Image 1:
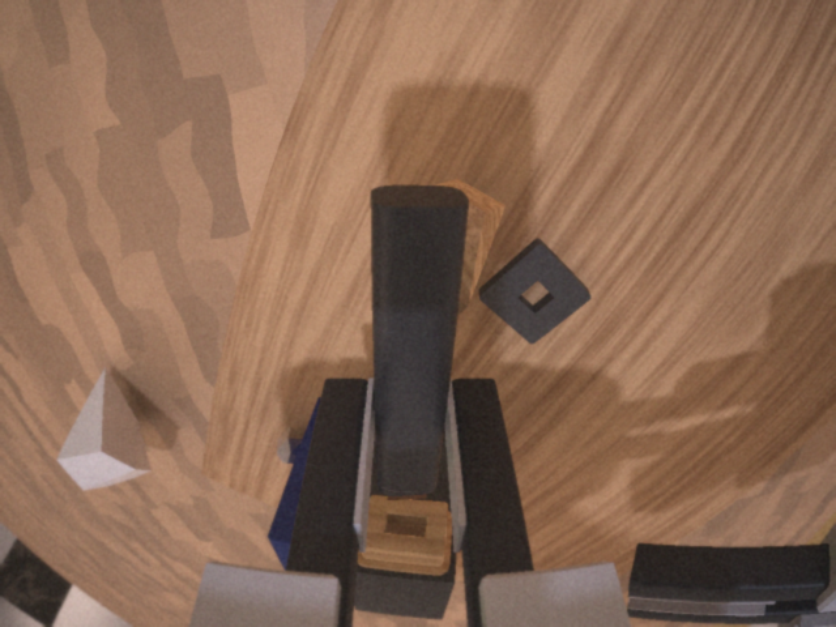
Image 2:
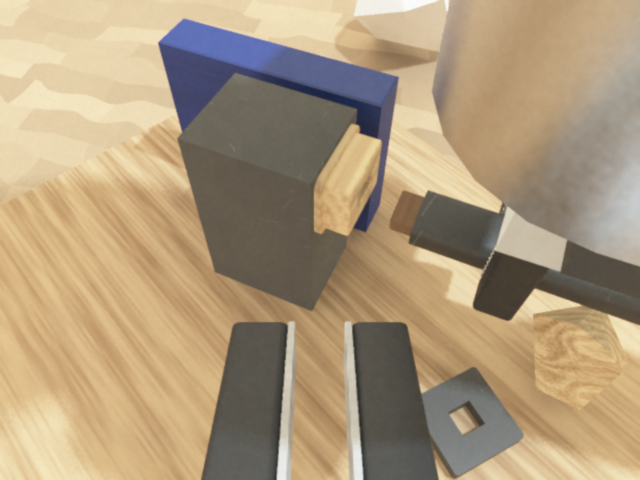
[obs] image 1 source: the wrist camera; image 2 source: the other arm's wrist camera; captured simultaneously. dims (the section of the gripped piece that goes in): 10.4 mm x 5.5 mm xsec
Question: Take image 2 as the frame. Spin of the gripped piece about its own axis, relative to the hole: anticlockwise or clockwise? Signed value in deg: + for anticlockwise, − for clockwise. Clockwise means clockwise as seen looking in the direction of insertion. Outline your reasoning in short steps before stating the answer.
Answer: Across its leading end, its midline runs from (389, 223) to (401, 195)
Matched to the hole, that would run from (390, 221) to (401, 197)
So it's rolled about 12° anticlockwise
Answer: 12

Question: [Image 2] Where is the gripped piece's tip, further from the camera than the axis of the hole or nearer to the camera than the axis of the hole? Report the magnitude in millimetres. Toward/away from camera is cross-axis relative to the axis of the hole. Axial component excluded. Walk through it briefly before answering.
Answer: Image 2: leading end at (395, 209), hole at (365, 188)
Image 1: leading end at (406, 491), hole at (406, 524)
Let g be the gap along the axis, d the offset away from image 2's camera, and s the offset downward in image 2
s ≈ 2.7 mm
In image 2 it looks 10.1 mm out along the axis: 0.98 g + 0.19 d = 10.1
In image 1 it looks 9.1 mm out along the axis: 0.48 g + 0.7 d + 0.52 s = 9.1
Solving: g = 9.4 mm, d = 4.5 mm
Answer: 4.5 mm further

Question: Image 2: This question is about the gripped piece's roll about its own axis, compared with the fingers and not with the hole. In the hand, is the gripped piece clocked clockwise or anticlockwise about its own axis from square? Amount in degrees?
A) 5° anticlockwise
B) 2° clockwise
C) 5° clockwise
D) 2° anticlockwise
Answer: A
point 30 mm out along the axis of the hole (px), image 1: (409, 461)
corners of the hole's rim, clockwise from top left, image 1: (387, 512), (427, 517), (425, 536), (384, 531)
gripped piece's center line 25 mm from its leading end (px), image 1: (408, 432)
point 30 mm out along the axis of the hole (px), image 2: (470, 224)
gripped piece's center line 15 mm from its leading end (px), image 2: (447, 226)
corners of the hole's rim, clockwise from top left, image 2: (373, 167), (371, 182), (356, 210), (358, 195)
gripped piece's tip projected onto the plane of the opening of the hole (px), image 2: (364, 198)
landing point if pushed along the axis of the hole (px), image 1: (405, 509)
